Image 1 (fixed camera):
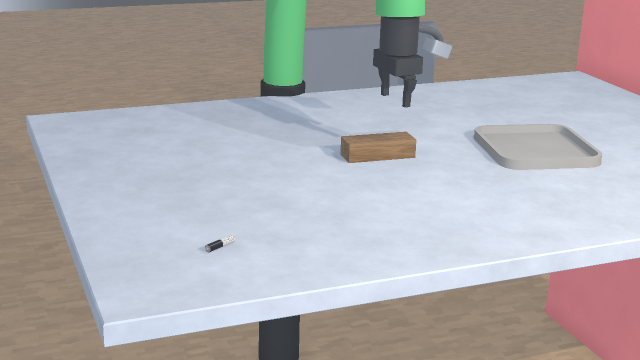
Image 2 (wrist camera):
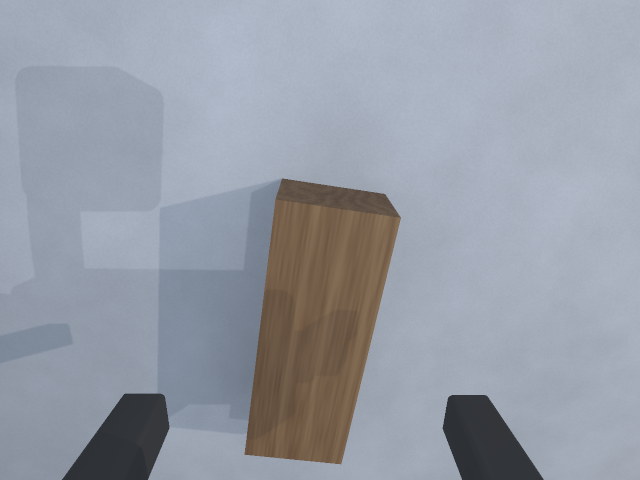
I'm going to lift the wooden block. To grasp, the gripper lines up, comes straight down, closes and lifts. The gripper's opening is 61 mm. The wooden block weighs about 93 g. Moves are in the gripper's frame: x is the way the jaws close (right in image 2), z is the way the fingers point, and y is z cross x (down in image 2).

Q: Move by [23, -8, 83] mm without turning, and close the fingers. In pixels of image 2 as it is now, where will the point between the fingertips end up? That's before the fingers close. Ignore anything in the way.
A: [366, 241]

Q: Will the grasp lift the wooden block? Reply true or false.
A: false

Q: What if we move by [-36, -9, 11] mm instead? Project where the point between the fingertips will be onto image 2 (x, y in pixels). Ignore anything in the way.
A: [153, 346]

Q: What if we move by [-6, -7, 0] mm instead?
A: [279, 388]
